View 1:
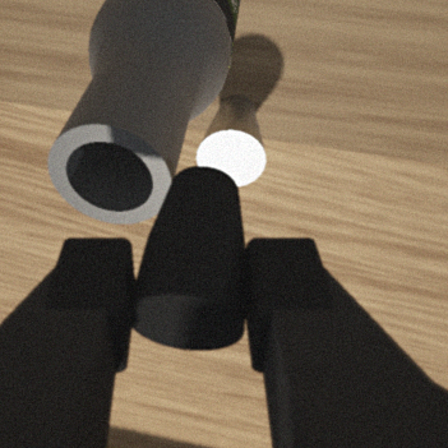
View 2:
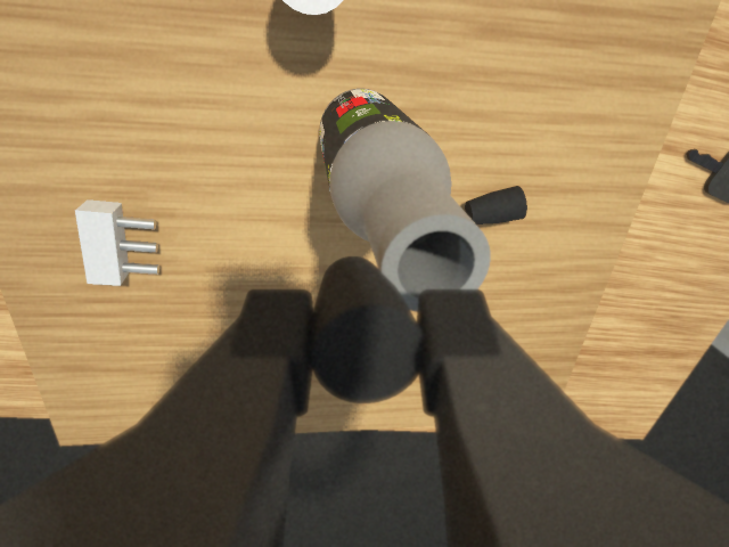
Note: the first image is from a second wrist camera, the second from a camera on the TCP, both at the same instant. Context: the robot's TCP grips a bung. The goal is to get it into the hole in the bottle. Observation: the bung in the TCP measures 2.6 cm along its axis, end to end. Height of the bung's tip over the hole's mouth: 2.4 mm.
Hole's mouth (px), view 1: (109, 178)
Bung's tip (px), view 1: (204, 189)
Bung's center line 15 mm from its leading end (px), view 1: (194, 259)
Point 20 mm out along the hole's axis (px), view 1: (76, 258)
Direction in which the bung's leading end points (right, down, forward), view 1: [0.13, -0.77, 0.62]
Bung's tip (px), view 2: (351, 284)
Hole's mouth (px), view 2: (436, 266)
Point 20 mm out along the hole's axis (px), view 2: (468, 323)
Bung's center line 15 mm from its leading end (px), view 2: (360, 319)
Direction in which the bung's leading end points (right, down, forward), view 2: [-0.13, -0.38, 0.92]
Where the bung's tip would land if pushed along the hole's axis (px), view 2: (350, 278)
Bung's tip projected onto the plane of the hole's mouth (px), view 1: (206, 181)

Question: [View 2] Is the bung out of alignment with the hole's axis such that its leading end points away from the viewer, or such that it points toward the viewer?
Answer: Away

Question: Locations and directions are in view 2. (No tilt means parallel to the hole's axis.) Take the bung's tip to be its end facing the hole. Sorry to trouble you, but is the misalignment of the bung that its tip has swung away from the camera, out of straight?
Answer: Yes

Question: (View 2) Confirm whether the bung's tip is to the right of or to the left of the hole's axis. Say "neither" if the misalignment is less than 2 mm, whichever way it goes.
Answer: Left

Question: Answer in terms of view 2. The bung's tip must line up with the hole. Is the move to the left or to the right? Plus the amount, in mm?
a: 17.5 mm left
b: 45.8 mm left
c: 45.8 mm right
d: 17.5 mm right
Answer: d

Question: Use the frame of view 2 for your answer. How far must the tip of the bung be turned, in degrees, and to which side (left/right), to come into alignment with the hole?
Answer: 2 degrees, right

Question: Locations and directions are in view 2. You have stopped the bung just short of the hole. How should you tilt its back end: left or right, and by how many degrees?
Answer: Left, 2°
